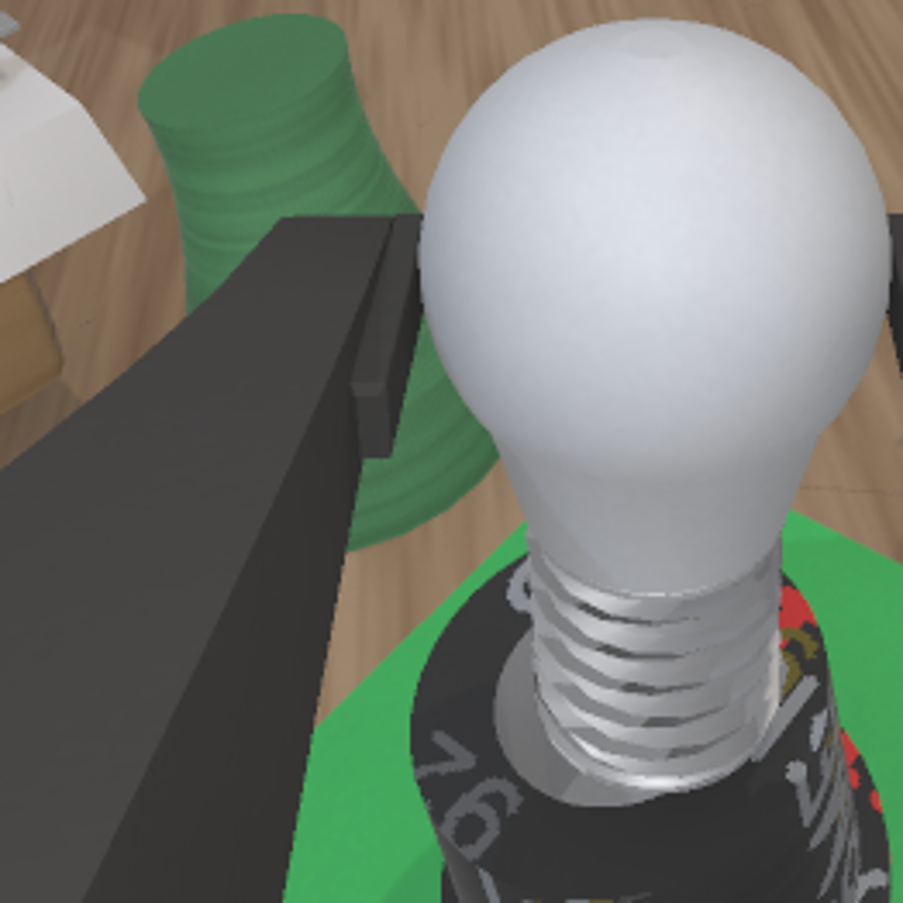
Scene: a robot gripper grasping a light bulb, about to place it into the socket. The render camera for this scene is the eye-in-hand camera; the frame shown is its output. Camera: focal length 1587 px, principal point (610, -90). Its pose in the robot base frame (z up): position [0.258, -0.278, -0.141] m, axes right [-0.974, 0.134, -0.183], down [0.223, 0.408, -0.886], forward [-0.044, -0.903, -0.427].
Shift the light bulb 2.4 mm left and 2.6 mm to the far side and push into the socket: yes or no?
No. Tilt the light bulb's upper end 10.6 degrees left and 2.7 degrees to the near side, pivoting on its bottom. Then make that move, and guide it straight in.

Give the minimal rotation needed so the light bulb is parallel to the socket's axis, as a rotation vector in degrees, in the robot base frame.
[-3, 10, 0]

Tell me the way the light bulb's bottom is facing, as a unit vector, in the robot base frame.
[0.18, 0.06, -0.98]

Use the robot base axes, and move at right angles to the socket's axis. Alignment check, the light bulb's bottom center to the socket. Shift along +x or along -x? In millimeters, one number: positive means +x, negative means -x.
2.6

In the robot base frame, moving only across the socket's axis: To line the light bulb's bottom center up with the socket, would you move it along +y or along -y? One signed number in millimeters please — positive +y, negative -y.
-2.5

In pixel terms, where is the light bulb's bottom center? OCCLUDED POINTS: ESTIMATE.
(655, 693)

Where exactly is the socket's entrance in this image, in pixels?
(617, 687)

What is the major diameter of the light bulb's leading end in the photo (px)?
225

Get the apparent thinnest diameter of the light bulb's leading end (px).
184

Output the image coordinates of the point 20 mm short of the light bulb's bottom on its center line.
(654, 456)

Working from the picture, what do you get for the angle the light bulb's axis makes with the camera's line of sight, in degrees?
42.7

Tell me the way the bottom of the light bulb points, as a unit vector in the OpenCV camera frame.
[0.01, 0.93, 0.36]

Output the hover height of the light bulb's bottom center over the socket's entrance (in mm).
1.6

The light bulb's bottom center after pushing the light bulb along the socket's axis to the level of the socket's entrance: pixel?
(659, 709)

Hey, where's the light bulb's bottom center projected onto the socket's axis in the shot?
(613, 672)

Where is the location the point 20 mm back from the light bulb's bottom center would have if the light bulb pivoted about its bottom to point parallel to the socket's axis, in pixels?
(600, 478)
